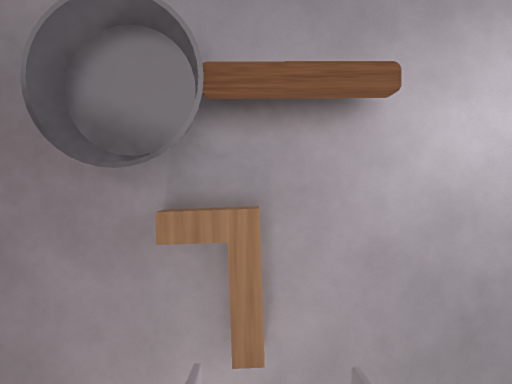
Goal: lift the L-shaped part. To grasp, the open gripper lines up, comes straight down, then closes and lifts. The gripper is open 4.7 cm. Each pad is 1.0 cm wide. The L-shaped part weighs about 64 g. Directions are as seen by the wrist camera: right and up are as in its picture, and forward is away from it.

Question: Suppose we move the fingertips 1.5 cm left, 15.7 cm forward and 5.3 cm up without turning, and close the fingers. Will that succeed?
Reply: No.

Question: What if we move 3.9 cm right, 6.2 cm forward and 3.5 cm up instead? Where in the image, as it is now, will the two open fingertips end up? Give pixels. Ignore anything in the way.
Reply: (301, 240) and (398, 243)
